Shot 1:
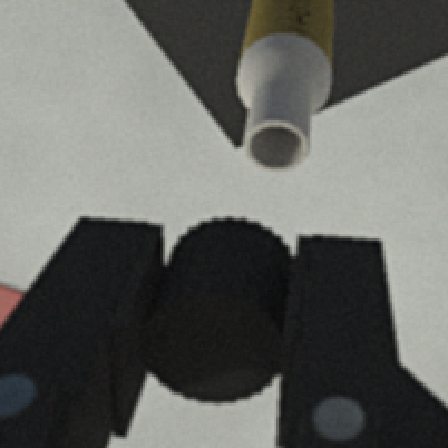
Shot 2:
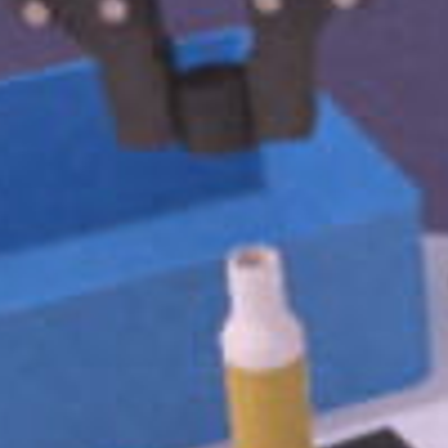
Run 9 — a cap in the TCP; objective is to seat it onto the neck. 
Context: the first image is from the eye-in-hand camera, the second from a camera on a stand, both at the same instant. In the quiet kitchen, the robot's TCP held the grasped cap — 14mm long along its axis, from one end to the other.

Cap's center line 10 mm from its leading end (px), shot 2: [216, 94]
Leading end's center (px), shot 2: [223, 141]
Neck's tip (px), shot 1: [276, 147]
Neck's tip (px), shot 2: [253, 258]

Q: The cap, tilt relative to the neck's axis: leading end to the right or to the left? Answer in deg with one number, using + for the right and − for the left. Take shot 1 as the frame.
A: 3
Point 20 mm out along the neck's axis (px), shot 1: [265, 236]
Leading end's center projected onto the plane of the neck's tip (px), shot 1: [253, 142]
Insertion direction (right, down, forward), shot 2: [0.00, 0.84, 0.54]

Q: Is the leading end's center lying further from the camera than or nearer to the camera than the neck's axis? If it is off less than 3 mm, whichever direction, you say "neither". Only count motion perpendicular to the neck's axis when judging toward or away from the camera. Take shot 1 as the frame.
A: neither
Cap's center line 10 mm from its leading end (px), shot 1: [219, 324]

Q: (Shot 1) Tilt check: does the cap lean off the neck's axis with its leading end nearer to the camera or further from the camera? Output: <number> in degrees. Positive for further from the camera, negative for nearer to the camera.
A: 6

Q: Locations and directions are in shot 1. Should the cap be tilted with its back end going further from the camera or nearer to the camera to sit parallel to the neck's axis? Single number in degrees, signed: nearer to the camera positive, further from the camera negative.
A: -6
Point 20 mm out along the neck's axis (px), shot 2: [244, 173]
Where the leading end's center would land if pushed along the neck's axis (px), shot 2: [236, 257]
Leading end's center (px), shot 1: [233, 269]

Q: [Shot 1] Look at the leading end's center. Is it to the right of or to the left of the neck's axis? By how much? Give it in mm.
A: Left, 3.7 mm

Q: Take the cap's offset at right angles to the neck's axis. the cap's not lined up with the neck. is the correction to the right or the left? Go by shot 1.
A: to the right

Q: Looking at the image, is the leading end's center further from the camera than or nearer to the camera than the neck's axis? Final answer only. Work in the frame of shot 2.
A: Further

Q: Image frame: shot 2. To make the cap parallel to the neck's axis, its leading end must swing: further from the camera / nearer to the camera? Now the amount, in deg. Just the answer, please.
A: Further, 6°

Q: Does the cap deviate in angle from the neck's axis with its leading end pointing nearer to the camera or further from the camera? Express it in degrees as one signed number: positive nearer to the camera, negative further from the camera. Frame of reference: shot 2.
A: 6
